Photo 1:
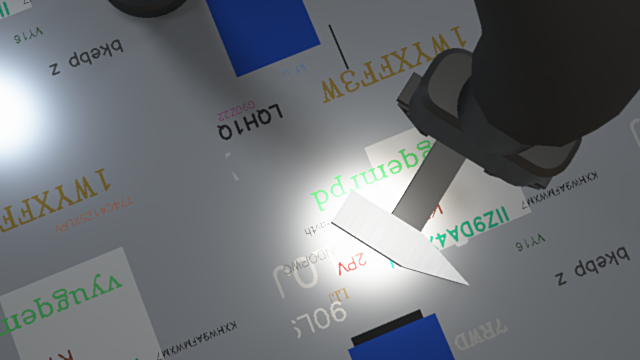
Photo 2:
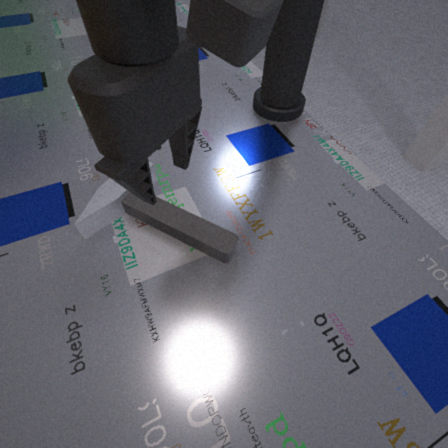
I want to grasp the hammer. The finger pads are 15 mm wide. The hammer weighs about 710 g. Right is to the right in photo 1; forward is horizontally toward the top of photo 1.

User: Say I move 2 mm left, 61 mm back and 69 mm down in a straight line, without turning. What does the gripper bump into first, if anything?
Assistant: The hammer
